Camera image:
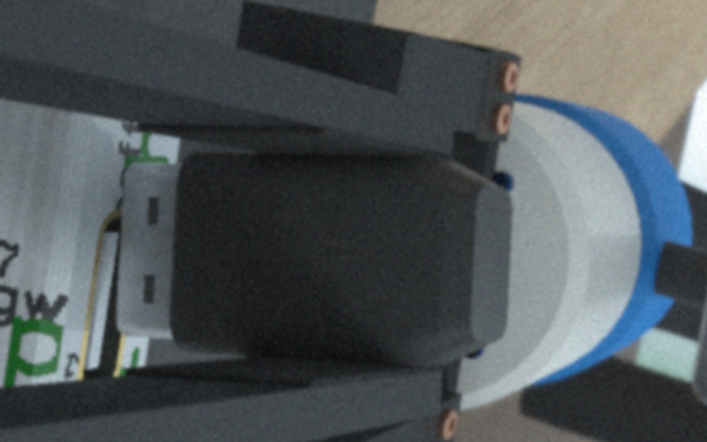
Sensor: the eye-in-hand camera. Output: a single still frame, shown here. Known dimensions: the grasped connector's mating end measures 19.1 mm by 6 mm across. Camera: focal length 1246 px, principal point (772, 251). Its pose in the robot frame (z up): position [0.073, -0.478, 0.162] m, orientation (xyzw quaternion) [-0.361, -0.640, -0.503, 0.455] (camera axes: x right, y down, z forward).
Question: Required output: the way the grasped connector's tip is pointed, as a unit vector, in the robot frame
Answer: [0.24, 0.20, -0.95]
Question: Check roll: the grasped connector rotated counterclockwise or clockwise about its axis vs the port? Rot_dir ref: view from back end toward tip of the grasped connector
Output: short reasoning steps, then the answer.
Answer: Across its tip, its midline runs from (133, 336) to (142, 163)
Matched to the port, that would run from (138, 335) to (138, 163)
So it's rolled about 4° clockwise
=> Clockwise
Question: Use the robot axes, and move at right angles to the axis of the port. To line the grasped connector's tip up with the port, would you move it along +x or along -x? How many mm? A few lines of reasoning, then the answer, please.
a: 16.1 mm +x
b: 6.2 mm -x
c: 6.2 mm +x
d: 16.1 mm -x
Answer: Move toward the bottom of the picture ≈ 6.3 mm, along [0.99, 0.10, 0.13]
Move to the far side ≈ 0.5 mm, along [-0.10, 0.99, 0.00]
x: 6.3 × 0.99 + 0.5 × -0.1 = 6.2 mm
=> c
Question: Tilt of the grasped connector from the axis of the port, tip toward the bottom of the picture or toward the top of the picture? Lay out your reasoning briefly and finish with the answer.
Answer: Tip at (138, 249)
30 mm back along its center line: (384, 260)
If it were straight, that would be at (398, 303)
The difference has a component of 37.7 px toward the top of the picture
At about 9.36 px/mm, that's 37.7 / 9.36 = 4.0 mm
Its back end leans asin(4.0 / 30) = 8° that way, so its tip points toward the bottom of the picture
=> Down
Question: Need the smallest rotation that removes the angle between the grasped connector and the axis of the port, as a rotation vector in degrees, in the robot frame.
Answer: [-11, 7, -1]
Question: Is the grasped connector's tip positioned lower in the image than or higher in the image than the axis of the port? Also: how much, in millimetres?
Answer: 6.3 mm higher
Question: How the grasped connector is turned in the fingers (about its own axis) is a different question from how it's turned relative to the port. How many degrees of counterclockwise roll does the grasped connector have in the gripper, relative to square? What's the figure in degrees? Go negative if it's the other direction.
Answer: 0
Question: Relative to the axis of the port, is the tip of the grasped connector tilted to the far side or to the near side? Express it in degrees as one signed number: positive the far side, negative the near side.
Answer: 10
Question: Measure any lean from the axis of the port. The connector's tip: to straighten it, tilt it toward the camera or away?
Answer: Toward, by 10°.
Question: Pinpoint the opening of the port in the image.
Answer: (110, 302)
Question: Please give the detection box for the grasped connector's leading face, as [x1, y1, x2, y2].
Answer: [113, 160, 161, 337]
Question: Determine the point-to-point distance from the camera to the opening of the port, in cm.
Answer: 15.6 cm
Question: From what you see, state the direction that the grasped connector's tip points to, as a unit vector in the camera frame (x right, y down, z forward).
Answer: [-0.98, -0.04, 0.22]
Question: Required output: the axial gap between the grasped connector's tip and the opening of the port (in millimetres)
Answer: 1.9
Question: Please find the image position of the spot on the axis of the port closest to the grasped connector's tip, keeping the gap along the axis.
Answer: (125, 305)
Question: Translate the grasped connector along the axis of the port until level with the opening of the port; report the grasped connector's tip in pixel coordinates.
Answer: (122, 246)
